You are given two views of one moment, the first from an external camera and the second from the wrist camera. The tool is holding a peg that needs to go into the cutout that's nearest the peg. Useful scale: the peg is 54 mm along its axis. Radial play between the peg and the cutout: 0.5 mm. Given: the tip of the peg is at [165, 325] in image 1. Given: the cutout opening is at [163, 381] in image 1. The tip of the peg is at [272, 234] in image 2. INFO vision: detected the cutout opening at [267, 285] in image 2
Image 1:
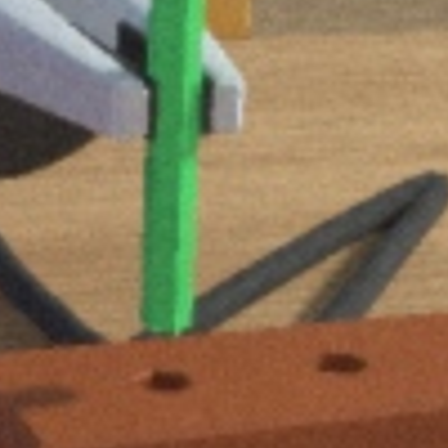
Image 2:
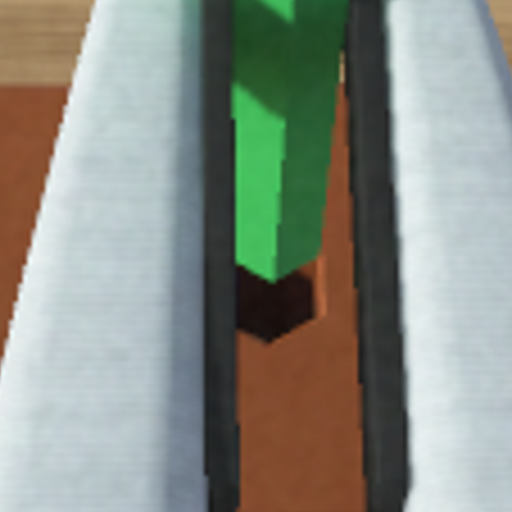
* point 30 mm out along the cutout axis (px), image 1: [171, 180]
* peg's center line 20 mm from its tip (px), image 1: [169, 190]
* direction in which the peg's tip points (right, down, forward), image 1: [-0.07, 0.86, 0.50]
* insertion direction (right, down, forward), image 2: [-0.03, 0.54, 0.84]
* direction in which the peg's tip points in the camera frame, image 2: [-0.03, 0.54, 0.84]
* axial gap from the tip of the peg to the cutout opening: 8.6 mm
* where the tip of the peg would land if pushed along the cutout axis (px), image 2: [268, 285]
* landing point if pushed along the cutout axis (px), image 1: [163, 381]
